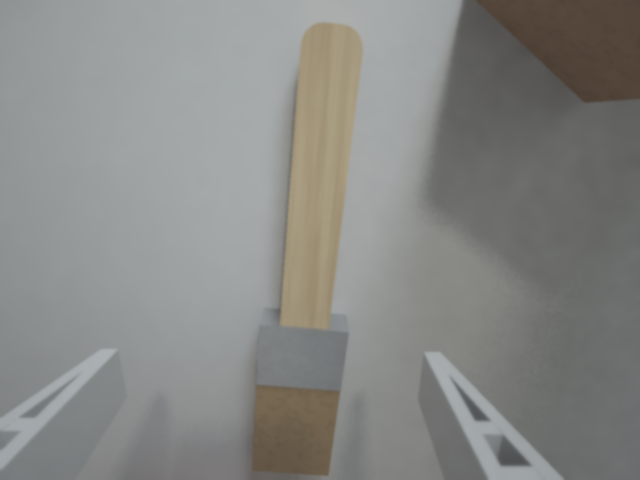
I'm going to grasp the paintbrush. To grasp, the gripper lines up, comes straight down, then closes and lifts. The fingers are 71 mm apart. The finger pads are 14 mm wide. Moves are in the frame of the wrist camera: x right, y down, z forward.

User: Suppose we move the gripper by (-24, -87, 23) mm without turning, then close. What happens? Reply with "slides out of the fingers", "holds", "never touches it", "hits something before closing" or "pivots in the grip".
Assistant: hits something before closing

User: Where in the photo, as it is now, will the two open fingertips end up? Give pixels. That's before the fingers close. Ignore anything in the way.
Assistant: (84, 58) and (319, 62)

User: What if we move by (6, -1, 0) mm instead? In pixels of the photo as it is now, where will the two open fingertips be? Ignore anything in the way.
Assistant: (147, 367) and (445, 370)
